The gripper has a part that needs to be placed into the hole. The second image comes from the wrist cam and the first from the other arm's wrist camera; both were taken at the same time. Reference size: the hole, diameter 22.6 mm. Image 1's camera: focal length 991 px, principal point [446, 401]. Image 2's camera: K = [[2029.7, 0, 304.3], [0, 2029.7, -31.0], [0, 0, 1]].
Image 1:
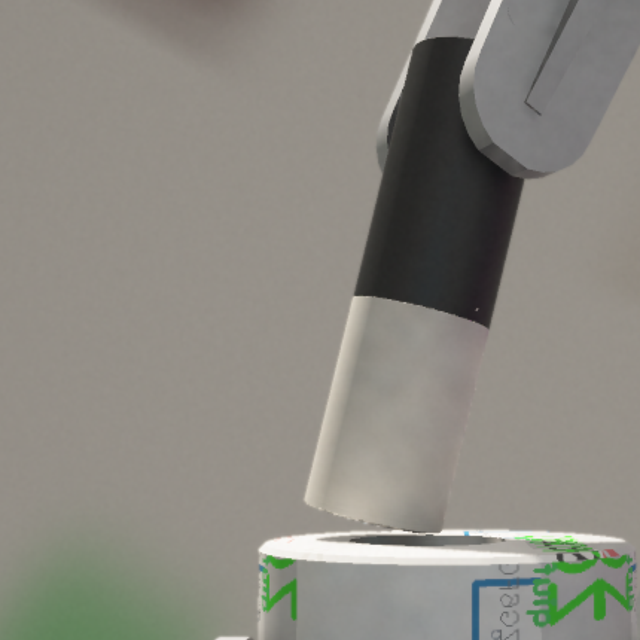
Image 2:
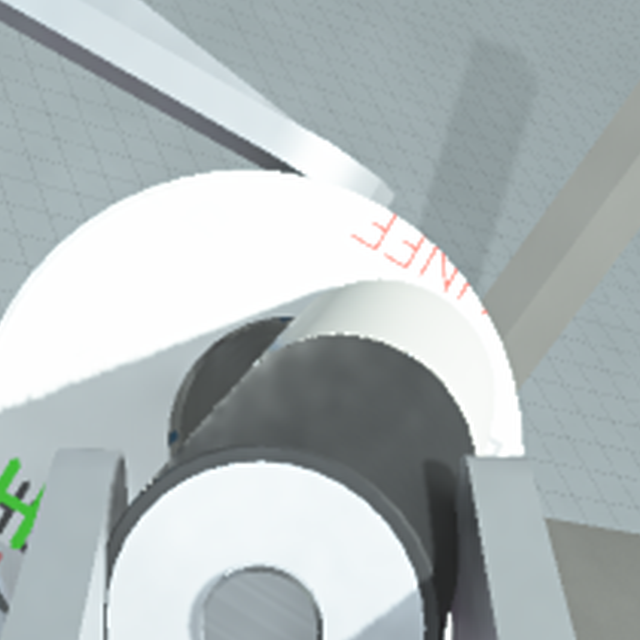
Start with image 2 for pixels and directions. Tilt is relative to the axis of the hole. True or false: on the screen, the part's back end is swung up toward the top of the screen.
False
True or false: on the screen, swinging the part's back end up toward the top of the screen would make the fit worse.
False
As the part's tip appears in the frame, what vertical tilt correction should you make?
Tip tilted down
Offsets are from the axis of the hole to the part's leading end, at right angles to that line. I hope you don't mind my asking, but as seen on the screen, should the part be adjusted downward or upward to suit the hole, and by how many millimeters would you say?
Downward, 4 mm
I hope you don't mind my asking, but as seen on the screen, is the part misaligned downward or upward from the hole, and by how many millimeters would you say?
Upward, 4 mm
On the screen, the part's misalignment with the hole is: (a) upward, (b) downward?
(a) upward
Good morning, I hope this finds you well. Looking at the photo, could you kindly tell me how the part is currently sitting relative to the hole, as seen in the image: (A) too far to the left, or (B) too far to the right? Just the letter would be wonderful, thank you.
B
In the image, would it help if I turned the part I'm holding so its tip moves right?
No
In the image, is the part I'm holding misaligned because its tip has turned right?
Yes
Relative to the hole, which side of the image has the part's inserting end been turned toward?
Right
